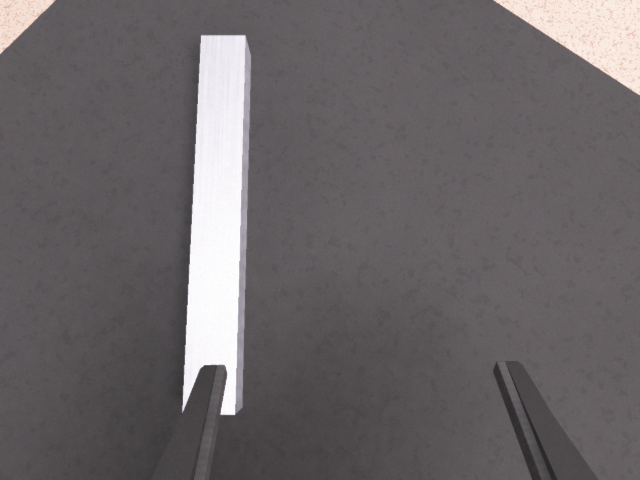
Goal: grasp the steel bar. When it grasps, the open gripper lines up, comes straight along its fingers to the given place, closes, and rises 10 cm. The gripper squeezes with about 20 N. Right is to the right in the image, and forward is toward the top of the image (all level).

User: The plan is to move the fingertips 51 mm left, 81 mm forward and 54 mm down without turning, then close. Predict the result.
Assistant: It's held firmly, and lifts cleanly.
